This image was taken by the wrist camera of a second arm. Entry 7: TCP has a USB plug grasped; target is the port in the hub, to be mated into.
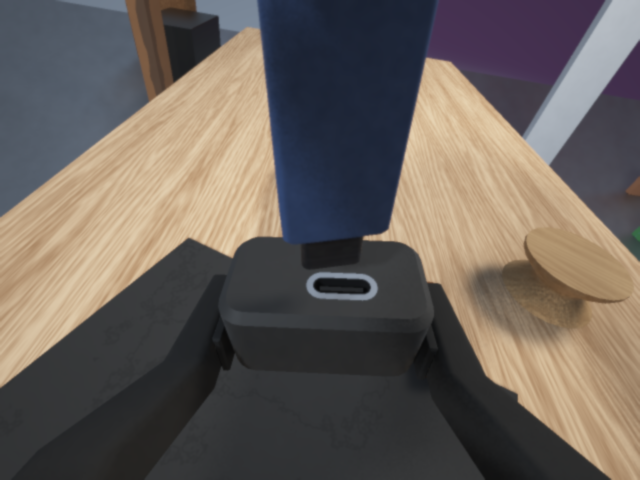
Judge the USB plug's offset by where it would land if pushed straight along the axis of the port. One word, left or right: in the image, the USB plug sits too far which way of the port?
left
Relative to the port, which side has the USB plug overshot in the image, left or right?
Left
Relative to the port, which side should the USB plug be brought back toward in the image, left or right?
Right
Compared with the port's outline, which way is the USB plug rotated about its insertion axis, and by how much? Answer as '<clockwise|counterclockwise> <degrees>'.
counterclockwise 12.7
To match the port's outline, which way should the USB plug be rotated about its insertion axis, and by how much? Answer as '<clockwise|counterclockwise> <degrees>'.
clockwise 12.7
